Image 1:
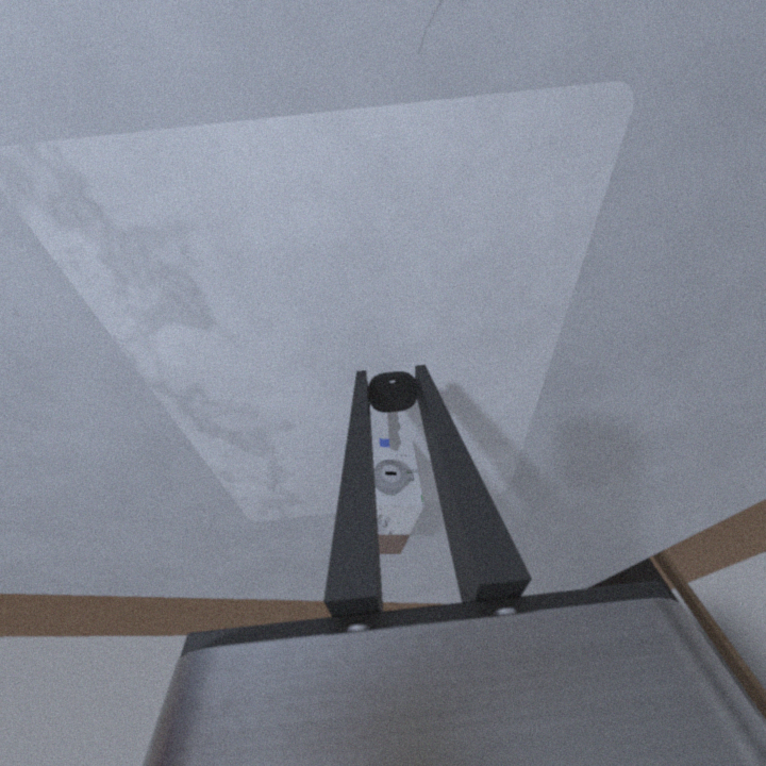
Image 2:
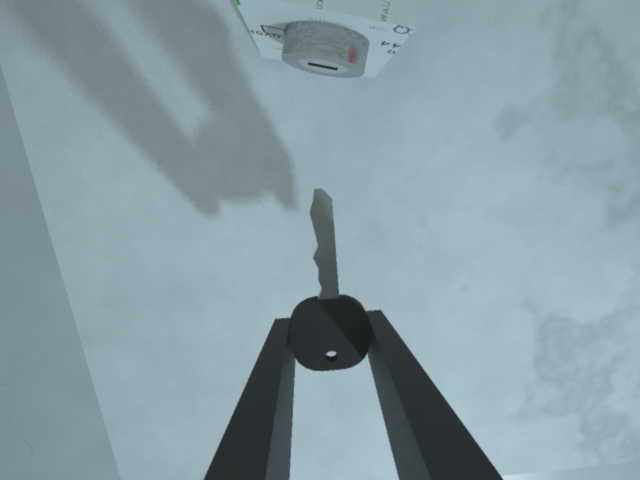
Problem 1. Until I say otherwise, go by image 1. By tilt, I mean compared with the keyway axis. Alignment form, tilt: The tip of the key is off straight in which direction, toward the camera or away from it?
The tip is off straight by 4° away from the camera.
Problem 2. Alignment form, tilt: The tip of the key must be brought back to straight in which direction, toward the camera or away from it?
The tip must be brought back 4° toward the camera.
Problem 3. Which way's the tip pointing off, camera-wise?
Away from the camera.
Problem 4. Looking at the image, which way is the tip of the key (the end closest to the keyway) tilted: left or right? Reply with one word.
right
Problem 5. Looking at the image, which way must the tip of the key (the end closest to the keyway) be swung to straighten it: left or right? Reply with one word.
left
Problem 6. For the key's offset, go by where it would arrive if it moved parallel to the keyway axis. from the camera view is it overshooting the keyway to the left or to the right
to the left
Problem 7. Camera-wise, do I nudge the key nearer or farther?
farther
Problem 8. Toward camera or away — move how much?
6.5 mm away from the camera.
